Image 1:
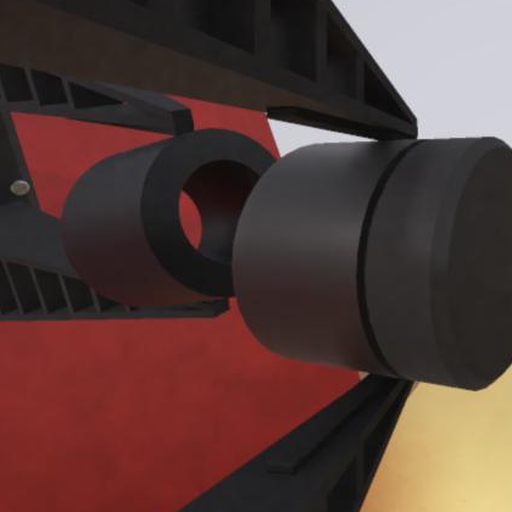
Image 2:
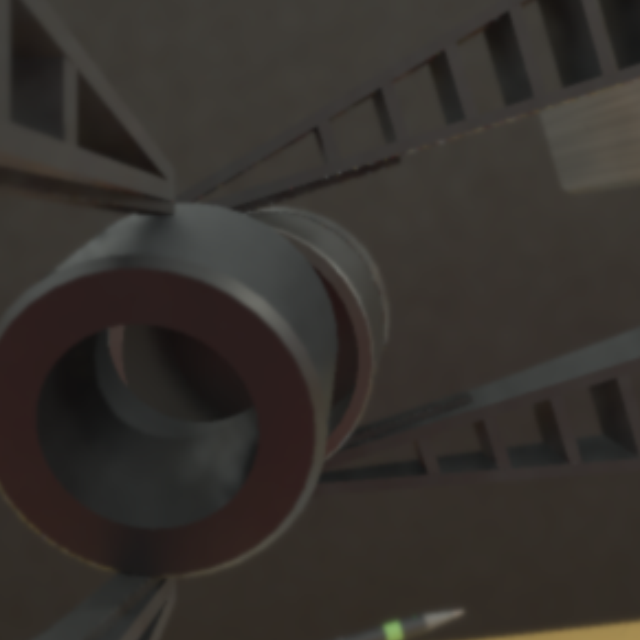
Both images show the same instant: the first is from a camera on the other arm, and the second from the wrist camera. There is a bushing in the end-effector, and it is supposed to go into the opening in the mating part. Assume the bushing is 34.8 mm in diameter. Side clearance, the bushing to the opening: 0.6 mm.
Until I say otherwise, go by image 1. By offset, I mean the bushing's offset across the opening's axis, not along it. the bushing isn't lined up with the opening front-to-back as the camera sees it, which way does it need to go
back, away from the camera
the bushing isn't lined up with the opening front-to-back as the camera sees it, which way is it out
forward, toward the camera
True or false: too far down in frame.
False
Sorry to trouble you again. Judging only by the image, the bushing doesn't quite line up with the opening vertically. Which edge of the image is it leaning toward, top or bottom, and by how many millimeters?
Top, 7 mm
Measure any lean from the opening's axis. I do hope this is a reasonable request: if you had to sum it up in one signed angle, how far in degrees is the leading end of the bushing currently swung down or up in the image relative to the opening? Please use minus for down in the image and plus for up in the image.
+10°
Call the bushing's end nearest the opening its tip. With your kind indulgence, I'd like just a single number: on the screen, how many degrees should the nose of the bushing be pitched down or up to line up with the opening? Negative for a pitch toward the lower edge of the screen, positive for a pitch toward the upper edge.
-10°
